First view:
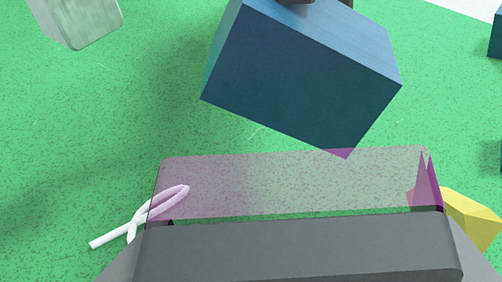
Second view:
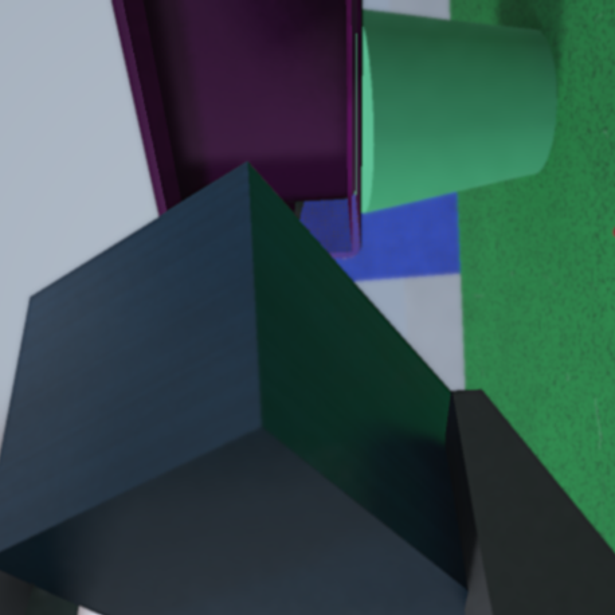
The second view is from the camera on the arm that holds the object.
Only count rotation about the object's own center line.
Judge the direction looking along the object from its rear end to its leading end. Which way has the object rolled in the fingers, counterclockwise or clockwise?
Counterclockwise
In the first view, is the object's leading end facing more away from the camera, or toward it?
Toward
